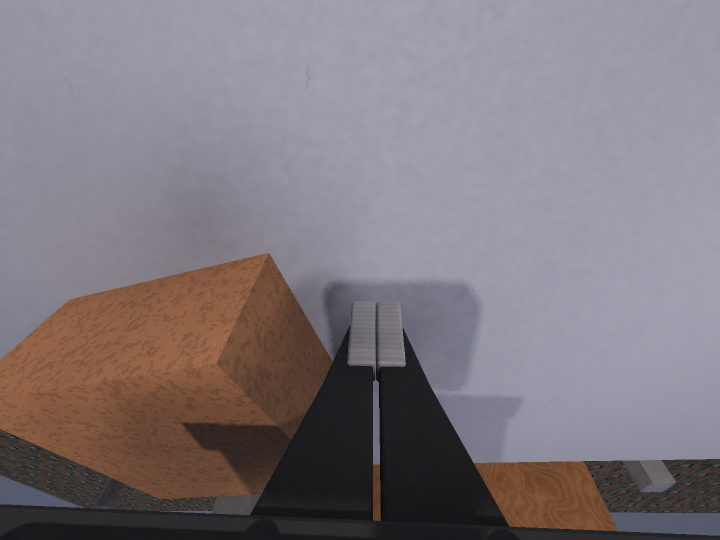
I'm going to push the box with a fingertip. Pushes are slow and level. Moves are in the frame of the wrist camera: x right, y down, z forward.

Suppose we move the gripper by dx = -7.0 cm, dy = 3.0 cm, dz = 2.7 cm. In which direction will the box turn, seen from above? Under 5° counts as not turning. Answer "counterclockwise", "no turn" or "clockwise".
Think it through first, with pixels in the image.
The push goes from (375, 311) to (187, 379).
In the image, it goes mostly left.
The center of mass is at (206, 395). Projected to the push's height, it's at (198, 411).
The push's line passes above the center of mass.
Pushing left, above the center of mass, turns it counterclockwise.
Answer: counterclockwise
